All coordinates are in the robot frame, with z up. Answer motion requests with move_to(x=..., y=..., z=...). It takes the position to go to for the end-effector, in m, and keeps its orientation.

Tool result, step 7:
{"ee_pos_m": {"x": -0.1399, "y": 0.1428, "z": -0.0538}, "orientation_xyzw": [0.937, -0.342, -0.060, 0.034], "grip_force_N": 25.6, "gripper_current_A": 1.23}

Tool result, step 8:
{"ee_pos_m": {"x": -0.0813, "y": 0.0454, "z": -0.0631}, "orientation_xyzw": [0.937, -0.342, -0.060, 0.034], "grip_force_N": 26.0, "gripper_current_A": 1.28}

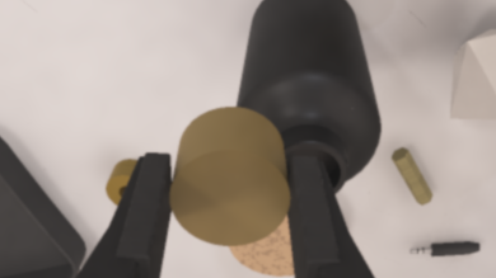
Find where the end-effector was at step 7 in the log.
{"x": -0.1399, "y": 0.1428, "z": -0.0538}
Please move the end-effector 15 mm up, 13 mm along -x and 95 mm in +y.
move_to(x=-0.0943, y=0.1404, z=-0.0481)
